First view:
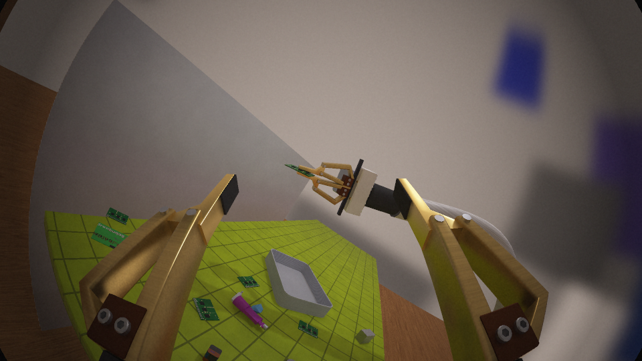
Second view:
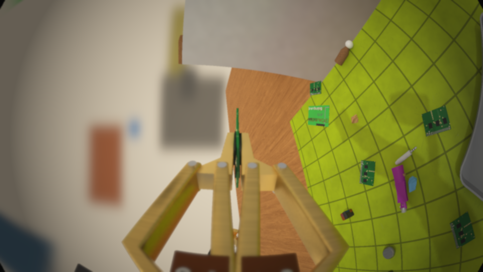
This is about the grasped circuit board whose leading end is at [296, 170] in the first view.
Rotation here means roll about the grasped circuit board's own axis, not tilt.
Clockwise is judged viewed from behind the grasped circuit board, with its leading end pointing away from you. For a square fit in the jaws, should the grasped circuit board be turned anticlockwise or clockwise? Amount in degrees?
2 degrees clockwise
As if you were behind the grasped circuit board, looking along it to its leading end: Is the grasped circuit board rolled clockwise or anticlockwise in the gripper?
anticlockwise
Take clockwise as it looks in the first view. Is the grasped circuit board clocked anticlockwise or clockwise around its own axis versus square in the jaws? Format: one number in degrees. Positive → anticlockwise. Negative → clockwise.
-2
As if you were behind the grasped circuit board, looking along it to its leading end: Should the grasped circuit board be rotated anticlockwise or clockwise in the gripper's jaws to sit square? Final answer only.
clockwise
